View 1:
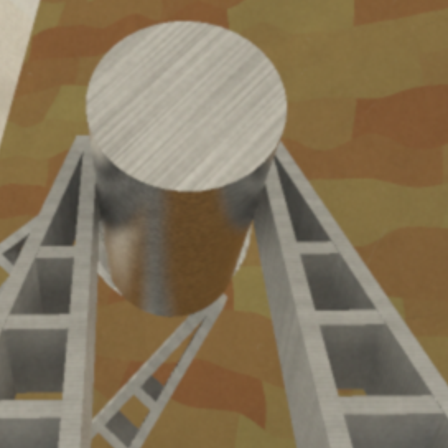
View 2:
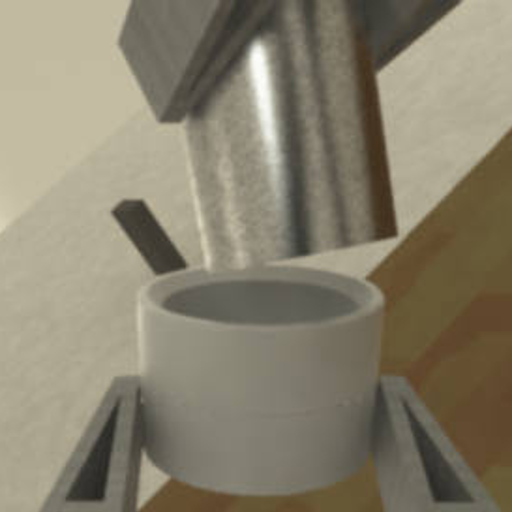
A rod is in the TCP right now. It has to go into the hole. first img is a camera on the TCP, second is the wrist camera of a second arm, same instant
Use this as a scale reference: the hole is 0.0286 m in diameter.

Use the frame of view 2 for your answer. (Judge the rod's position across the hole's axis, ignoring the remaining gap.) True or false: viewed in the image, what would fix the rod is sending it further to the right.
False

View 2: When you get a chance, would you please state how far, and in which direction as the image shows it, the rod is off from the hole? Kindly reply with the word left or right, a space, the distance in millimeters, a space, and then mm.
right 5.7 mm

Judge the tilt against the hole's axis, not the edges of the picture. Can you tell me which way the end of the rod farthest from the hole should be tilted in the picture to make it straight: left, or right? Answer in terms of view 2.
Right

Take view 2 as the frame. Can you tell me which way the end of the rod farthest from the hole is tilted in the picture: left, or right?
Left

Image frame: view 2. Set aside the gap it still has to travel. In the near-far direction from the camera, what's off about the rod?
It's too near the camera.

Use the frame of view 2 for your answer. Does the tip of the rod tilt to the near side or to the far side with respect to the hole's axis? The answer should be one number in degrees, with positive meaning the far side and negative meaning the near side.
-12

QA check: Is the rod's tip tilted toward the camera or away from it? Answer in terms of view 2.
The tip is tilted 12° toward the camera.

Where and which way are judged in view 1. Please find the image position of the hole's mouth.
(166, 222)

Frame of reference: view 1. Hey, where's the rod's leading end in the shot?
(170, 253)

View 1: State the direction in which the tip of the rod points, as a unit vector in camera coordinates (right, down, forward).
[0.03, 0.42, 0.91]

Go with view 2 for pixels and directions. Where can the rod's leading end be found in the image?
(301, 255)

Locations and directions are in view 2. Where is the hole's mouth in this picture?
(259, 290)

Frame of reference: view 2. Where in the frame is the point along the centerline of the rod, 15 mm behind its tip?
(282, 140)

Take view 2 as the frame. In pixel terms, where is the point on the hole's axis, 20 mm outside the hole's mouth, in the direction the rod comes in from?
(263, 143)

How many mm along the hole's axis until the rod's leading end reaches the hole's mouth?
6.1 mm

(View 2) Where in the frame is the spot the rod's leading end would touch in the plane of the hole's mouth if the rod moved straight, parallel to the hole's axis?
(299, 299)

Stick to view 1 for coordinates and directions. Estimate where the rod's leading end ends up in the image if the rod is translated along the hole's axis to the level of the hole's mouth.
(170, 256)

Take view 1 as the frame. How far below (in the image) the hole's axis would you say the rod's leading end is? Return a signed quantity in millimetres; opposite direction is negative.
7.1

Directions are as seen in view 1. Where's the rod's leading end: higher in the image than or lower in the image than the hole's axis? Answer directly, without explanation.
Lower

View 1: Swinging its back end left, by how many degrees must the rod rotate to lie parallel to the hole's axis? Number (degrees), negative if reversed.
1

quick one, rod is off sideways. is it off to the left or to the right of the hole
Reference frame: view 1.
to the right

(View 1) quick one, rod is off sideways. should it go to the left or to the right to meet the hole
to the left
